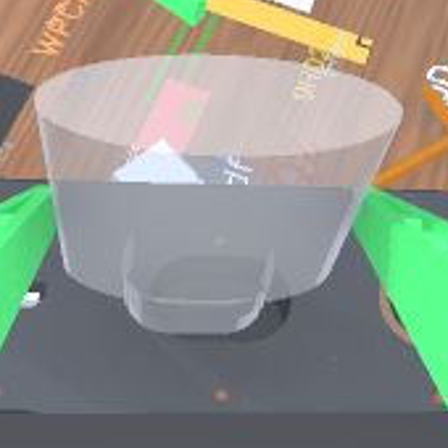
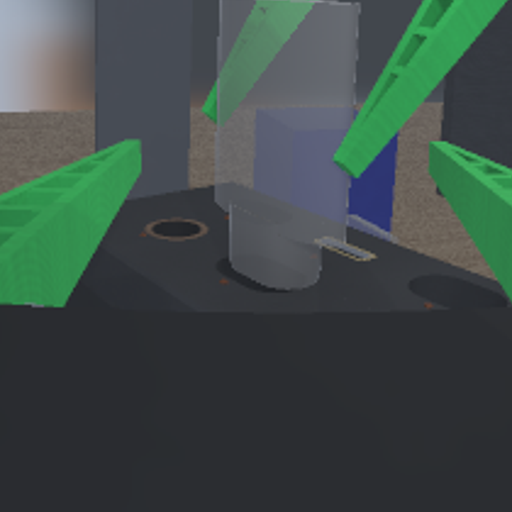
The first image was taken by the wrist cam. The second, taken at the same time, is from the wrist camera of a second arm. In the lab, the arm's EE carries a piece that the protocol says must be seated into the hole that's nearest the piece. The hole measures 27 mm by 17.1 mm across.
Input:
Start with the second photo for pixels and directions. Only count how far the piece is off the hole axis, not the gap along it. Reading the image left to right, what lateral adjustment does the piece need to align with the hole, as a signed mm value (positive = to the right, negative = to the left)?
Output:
-3.3 mm
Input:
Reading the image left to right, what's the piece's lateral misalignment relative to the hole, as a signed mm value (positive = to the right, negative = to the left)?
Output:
+3.3 mm
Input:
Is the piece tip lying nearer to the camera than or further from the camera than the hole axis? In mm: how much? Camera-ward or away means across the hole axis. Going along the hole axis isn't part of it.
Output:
nearer, 3.9 mm
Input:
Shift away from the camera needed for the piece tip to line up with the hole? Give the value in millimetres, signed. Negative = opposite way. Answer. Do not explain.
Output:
3.9
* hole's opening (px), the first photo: [220, 297]
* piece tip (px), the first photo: [194, 293]
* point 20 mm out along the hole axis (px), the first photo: [229, 256]
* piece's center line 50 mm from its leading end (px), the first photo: [212, 166]
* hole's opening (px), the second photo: [260, 272]
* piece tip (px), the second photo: [273, 270]
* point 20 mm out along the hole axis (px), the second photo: [262, 198]
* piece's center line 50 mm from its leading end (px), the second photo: [280, 70]
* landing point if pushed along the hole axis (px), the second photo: [273, 279]
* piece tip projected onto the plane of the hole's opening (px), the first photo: [193, 297]
